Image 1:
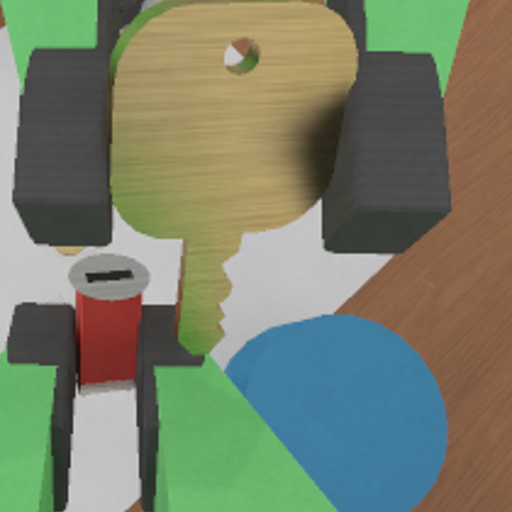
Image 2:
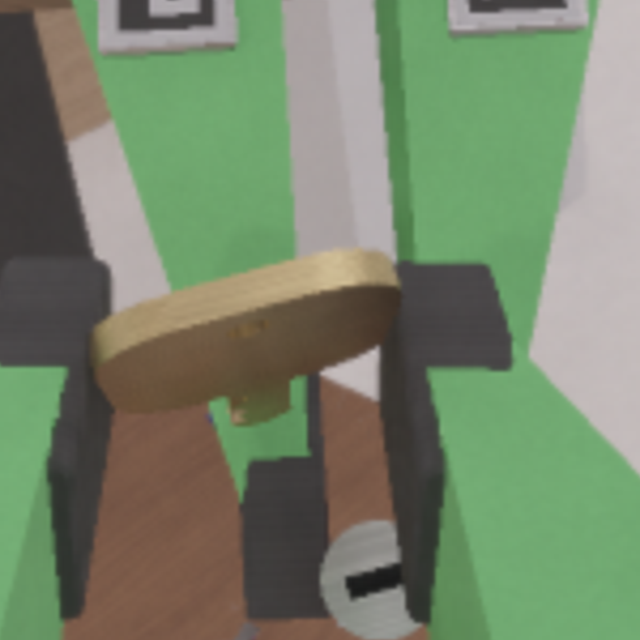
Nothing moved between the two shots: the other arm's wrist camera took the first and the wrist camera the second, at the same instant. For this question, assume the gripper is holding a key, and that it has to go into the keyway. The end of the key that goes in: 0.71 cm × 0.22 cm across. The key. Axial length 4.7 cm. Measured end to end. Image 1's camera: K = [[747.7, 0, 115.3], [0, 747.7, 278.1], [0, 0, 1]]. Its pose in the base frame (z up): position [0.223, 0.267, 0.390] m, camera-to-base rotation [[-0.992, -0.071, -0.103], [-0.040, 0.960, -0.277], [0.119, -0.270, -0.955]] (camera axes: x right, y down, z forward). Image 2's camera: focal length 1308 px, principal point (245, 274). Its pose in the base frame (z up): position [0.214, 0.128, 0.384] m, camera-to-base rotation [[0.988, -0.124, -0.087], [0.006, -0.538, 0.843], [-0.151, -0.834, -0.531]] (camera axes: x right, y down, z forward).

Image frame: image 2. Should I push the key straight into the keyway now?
No. Move the key 13.3 mm to the right and 18.6 mm toward the bottom of the picture. Then push it straight in.
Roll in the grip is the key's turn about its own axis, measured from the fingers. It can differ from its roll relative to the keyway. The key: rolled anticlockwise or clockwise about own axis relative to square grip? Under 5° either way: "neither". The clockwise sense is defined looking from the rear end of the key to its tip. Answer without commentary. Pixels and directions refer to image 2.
anticlockwise
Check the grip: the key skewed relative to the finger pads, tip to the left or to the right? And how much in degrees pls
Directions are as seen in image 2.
right, 2°
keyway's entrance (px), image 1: (109, 276)
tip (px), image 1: (198, 349)
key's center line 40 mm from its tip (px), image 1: (235, 66)
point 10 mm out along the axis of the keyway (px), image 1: (111, 222)
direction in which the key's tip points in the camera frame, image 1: [-0.04, 0.82, 0.57]
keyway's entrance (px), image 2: (379, 580)
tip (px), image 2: (259, 414)
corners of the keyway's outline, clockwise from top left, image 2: (343, 577), (408, 559), (415, 582), (350, 600)
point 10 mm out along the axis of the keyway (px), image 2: (384, 571)
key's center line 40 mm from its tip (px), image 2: (244, 317)
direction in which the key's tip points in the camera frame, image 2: [0.04, 0.31, 0.95]
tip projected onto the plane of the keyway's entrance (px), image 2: (259, 416)
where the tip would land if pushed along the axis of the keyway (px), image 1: (197, 357)
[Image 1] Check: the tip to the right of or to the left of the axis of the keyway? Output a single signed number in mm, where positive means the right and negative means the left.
14.1
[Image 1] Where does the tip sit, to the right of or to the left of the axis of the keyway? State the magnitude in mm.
right, 14.1 mm
